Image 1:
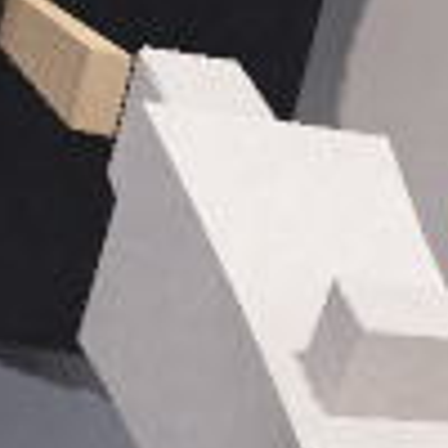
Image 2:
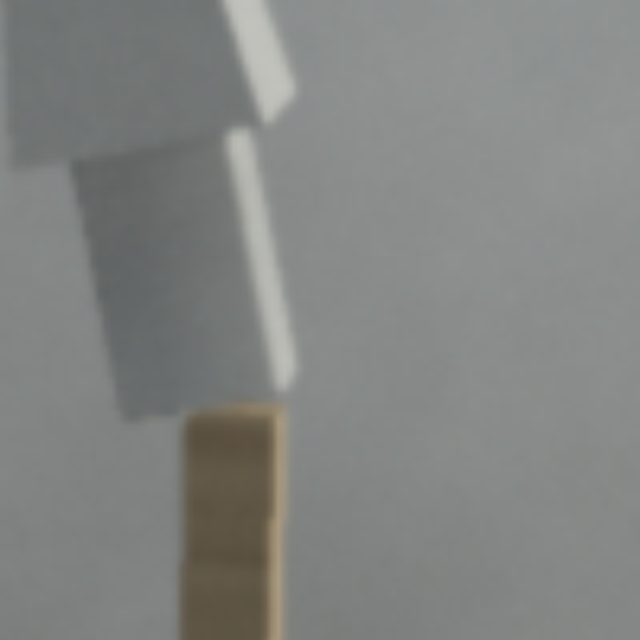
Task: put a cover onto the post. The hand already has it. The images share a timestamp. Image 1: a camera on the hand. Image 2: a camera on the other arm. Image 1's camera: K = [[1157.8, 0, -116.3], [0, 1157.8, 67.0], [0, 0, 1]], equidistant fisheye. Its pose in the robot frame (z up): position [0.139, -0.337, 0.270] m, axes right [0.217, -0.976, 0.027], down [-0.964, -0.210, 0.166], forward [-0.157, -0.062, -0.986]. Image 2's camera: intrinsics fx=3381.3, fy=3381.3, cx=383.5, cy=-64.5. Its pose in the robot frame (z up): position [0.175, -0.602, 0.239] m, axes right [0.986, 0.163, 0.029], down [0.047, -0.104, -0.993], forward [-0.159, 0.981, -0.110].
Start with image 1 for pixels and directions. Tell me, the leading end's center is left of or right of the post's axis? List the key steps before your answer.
Leading end at (172, 119), post at (101, 92)
Gap along the axis ≈ 2.2 mm
Pushed straight on, it lands at (166, 114)
Its miss has a component of 65.3 px right
Scale that way ≈ 11.47 px/mm
Offset = 65.3 / 11.47 = 5.7 mm
Answer: Right
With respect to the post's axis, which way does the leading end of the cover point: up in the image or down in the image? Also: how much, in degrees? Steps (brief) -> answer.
Leading end at (172, 119)
30 mm back along its center line: (271, 326)
If it were straight, that would be at (306, 226)
The difference has a component of 104.1 px down in the image
At about 15.86 px/mm, that's 104.1 / 15.86 = 6.6 mm
Its back end leans asin(6.6 / 30) = 13° that way, so its leading end points up in the image
Answer: Up, 13°
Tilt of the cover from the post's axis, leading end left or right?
Right
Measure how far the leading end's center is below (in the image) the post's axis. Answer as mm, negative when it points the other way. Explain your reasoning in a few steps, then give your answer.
Leading end at (172, 119), post at (101, 92)
Gap along the axis ≈ 2.2 mm
Pushed straight on, it lands at (166, 114)
Its miss has a component of 21.9 px down in the image
Scale that way ≈ 11.68 px/mm
Offset = 21.9 / 11.68 = 1.9 mm
Answer: +1.9
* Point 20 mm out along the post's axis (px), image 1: (163, 148)
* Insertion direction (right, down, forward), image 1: [-0.03, -0.17, 0.99]
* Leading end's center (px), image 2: (211, 397)
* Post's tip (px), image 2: (235, 407)
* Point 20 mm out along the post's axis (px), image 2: (242, 141)
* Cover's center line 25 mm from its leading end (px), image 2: (143, 61)
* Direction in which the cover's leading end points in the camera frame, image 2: [0.19, 0.98, 0.08]
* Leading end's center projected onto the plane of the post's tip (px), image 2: (210, 426)
